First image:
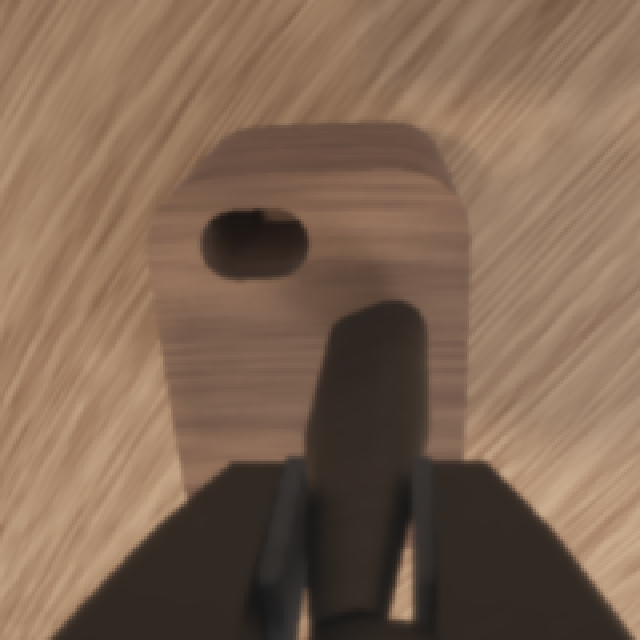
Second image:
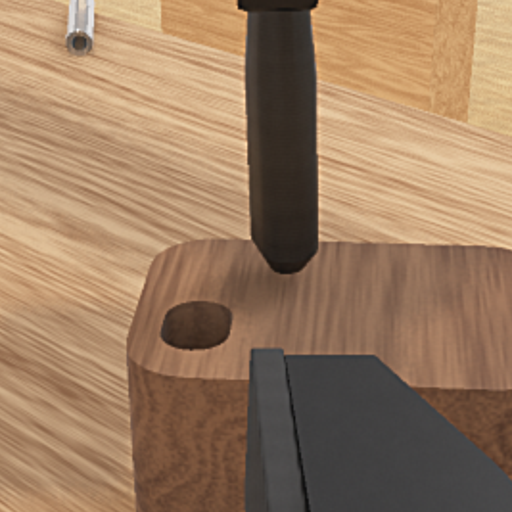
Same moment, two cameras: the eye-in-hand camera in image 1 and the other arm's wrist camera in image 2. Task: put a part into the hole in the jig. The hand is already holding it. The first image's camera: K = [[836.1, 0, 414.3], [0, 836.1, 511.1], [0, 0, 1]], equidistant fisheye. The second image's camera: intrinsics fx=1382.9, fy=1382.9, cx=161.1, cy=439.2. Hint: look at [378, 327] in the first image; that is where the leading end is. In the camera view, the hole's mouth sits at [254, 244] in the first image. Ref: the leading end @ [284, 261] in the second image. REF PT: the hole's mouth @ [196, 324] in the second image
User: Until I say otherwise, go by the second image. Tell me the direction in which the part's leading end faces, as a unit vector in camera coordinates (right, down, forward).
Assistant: [0.07, 0.80, 0.59]
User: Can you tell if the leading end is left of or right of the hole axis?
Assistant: Right
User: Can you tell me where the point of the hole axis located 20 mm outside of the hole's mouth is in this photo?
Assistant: [193, 217]
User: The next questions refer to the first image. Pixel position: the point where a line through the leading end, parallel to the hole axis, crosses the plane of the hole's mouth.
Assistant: [378, 320]
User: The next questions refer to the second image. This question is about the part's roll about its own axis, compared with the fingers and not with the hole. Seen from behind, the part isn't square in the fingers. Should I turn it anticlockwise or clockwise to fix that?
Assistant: clockwise
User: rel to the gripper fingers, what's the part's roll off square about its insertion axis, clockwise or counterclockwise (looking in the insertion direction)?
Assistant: counterclockwise
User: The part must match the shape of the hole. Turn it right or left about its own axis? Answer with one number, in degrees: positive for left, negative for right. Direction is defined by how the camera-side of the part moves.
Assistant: 22
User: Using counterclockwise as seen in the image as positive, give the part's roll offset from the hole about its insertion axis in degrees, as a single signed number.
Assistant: 22
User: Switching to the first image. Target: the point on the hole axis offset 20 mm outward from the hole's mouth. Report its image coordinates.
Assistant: [235, 288]
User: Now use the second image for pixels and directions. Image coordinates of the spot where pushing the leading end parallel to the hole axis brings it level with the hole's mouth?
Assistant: [284, 276]
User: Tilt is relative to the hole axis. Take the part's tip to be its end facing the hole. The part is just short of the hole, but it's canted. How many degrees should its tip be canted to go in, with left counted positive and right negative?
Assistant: +2°
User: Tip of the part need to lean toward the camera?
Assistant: Yes
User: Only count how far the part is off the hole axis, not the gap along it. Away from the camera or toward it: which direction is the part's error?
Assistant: Away from the camera.
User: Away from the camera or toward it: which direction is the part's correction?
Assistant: Toward the camera.
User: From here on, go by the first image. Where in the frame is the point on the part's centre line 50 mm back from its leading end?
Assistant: [360, 499]
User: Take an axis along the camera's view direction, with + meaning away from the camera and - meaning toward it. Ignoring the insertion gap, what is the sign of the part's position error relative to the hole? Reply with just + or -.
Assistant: +
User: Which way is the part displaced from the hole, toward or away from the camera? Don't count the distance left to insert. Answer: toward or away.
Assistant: away
